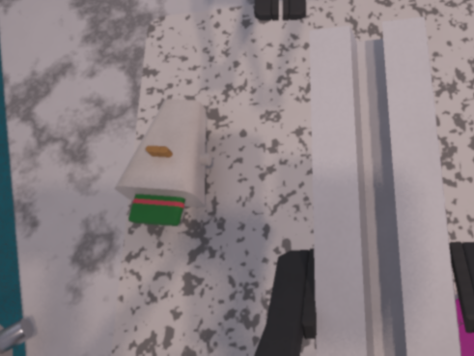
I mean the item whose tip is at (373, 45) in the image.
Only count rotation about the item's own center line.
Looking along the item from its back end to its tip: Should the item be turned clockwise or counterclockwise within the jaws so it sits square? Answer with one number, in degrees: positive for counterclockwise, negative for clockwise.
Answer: -7

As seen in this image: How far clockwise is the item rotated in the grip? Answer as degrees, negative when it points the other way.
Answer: -7

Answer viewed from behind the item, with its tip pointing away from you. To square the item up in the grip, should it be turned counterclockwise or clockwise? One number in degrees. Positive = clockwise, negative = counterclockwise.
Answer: 7

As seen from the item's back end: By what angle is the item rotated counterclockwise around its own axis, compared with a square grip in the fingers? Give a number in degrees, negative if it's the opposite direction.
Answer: 7
